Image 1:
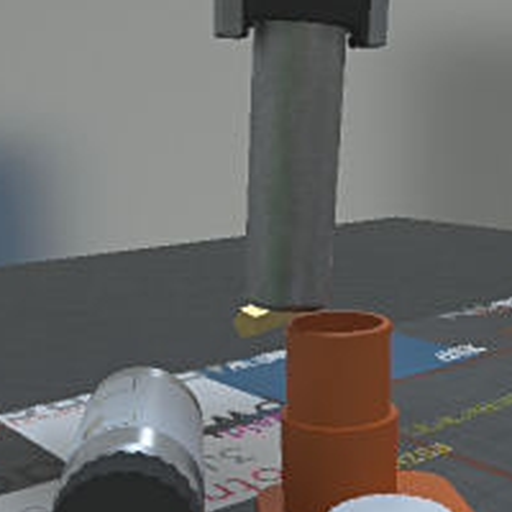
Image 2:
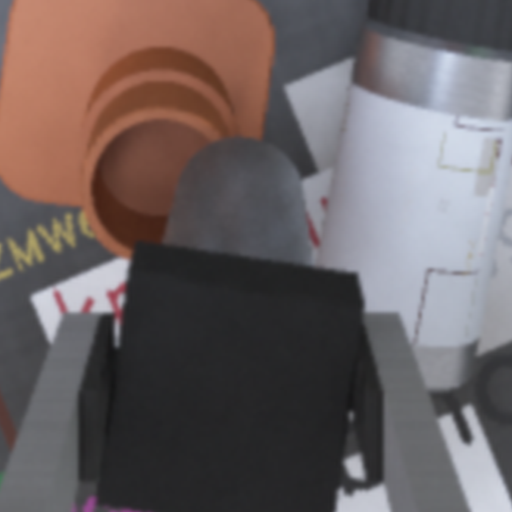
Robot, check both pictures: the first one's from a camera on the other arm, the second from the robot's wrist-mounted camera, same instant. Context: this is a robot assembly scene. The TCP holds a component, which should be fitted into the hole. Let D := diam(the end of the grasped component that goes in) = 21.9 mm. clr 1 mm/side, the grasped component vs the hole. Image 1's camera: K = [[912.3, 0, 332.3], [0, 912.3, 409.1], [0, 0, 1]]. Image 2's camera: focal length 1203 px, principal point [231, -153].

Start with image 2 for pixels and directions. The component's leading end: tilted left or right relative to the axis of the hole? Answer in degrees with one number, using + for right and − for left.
5
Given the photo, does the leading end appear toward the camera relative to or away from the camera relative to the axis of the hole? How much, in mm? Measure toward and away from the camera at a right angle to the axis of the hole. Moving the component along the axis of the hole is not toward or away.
Away, 2 mm
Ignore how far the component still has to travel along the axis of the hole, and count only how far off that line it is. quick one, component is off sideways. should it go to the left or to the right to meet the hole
to the left
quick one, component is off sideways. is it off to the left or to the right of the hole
to the right
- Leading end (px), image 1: [286, 305]
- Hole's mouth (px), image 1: [337, 321]
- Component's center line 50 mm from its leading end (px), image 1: [296, 98]
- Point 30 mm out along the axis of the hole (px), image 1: [336, 204]
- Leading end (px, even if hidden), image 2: [239, 197]
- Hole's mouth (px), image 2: [159, 187]
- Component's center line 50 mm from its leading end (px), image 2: [234, 311]
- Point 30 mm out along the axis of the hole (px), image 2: [159, 244]
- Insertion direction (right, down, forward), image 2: [-0.06, 0.00, 1.00]
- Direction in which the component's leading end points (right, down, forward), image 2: [0.02, 0.00, 1.00]
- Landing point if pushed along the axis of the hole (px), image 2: [237, 189]
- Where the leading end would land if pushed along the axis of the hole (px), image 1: [287, 325]
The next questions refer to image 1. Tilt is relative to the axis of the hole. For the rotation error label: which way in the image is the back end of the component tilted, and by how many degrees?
Right, 4°
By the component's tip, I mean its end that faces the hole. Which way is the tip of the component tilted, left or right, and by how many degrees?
Left, 4 degrees
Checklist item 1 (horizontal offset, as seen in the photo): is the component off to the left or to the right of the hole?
Left
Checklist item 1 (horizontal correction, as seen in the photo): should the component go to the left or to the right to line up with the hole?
Right
